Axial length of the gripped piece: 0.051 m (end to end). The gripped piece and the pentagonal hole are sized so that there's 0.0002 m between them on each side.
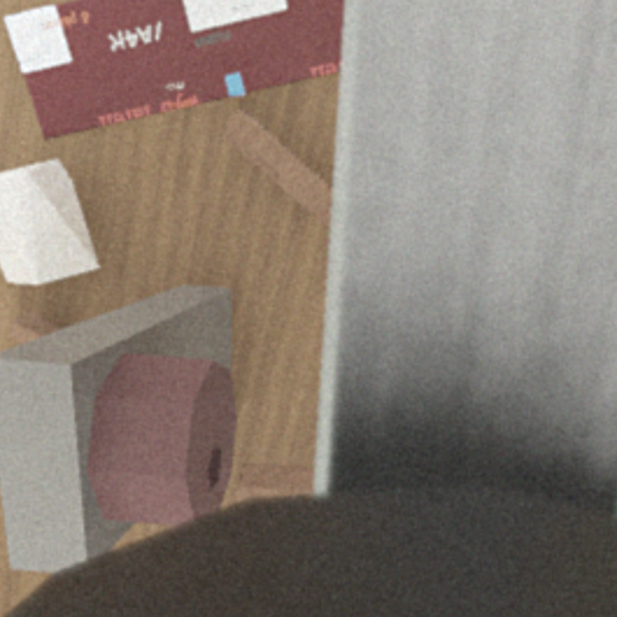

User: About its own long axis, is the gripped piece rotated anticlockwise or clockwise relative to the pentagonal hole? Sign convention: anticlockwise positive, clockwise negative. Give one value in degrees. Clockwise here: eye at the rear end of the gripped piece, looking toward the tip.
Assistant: -4
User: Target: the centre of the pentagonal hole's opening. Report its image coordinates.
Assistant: [215, 466]
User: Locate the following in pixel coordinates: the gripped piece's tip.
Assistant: [243, 485]
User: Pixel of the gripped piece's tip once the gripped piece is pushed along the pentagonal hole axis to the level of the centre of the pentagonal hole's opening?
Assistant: [208, 482]
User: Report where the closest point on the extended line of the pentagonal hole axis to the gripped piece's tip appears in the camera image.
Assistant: [249, 469]
